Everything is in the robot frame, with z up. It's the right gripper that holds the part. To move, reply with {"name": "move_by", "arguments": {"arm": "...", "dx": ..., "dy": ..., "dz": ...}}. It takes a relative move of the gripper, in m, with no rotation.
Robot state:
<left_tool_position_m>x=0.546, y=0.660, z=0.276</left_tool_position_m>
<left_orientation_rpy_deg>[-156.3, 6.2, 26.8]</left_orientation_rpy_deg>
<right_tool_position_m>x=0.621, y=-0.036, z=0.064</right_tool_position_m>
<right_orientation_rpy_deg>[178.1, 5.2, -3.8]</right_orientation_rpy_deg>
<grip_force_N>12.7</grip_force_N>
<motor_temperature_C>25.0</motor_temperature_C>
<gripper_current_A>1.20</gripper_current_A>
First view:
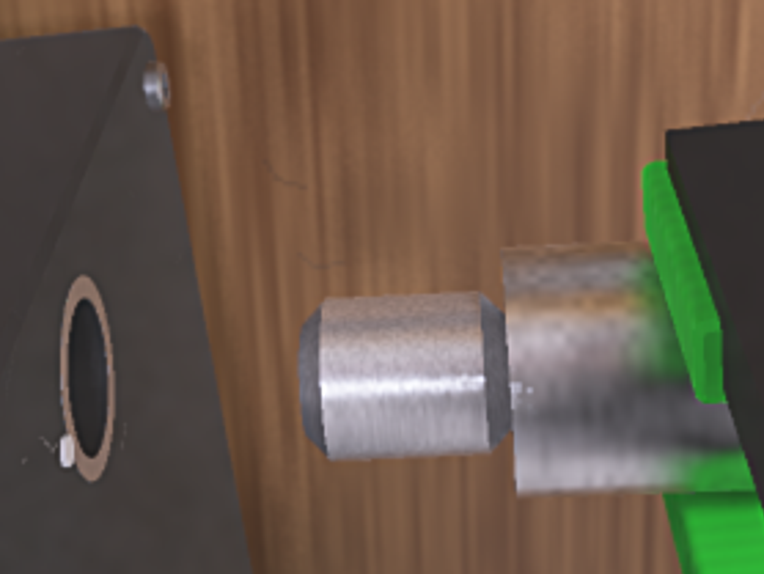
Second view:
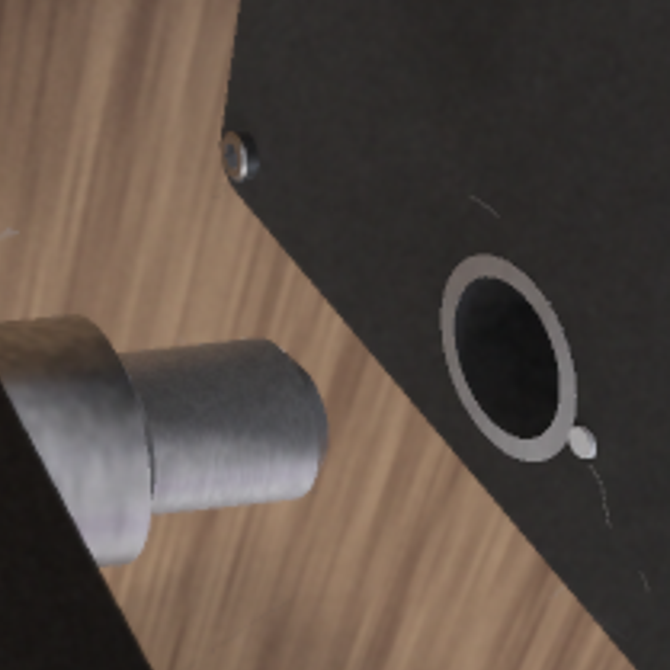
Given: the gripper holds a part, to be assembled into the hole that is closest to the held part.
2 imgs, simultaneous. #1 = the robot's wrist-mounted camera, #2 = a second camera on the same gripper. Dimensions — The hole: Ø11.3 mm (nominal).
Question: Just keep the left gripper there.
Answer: {"name": "move_by", "arguments": {"arm": "left", "dx": 0.000, "dy": 0.000, "dz": 0.000}}
